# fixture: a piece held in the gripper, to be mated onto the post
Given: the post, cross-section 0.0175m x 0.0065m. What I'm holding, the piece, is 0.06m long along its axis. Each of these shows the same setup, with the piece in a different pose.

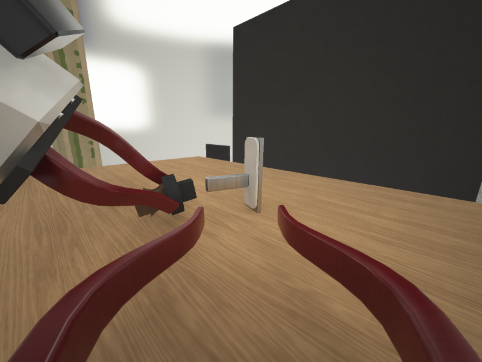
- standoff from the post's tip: 12.8 mm

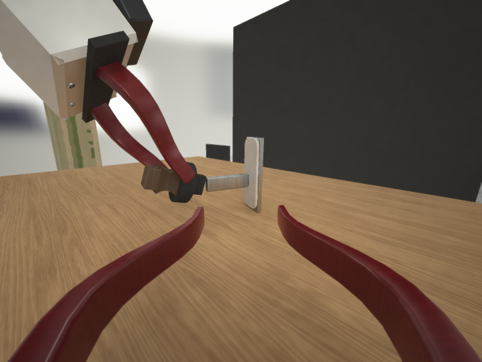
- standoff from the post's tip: 4.3 mm
